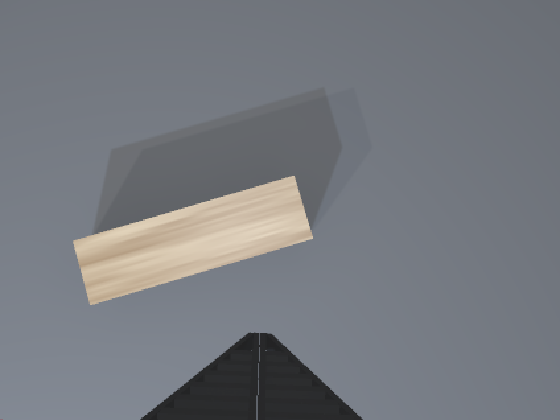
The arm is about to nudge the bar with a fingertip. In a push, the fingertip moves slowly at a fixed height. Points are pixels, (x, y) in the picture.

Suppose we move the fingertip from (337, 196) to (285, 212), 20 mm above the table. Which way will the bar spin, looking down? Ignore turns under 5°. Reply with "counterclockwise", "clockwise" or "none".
none
